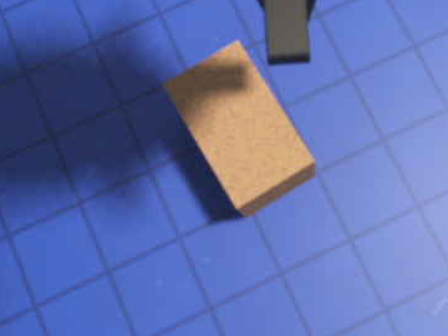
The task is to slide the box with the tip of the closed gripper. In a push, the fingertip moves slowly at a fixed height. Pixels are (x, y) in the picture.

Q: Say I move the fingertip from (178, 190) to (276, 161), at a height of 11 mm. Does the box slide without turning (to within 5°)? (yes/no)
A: no
